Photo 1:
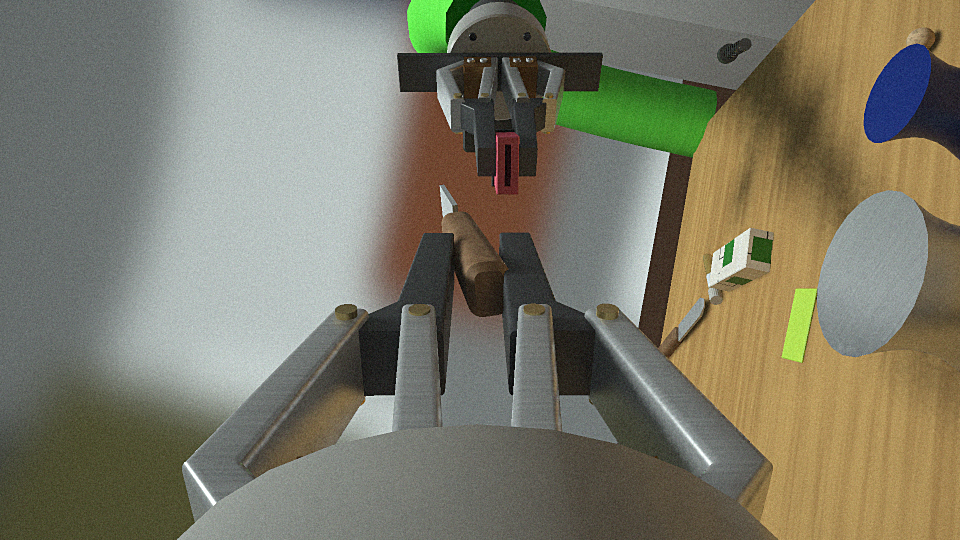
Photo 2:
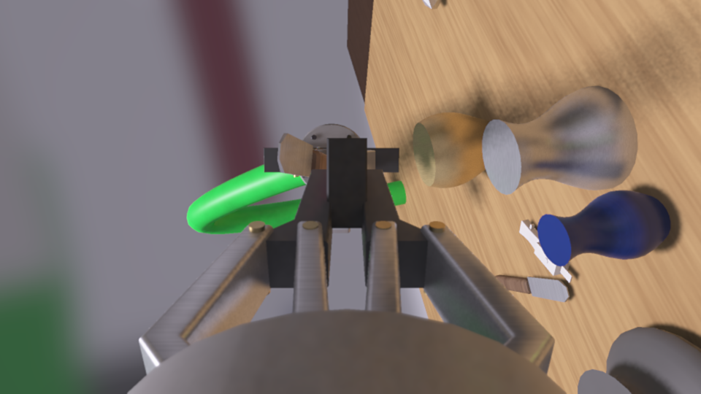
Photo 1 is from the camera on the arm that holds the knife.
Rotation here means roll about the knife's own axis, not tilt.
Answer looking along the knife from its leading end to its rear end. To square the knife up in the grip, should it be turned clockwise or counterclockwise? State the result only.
Counterclockwise
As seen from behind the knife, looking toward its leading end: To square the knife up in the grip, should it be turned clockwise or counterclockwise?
Clockwise
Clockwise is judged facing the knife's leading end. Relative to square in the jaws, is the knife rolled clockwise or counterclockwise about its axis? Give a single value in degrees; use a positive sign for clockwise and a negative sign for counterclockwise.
5.0
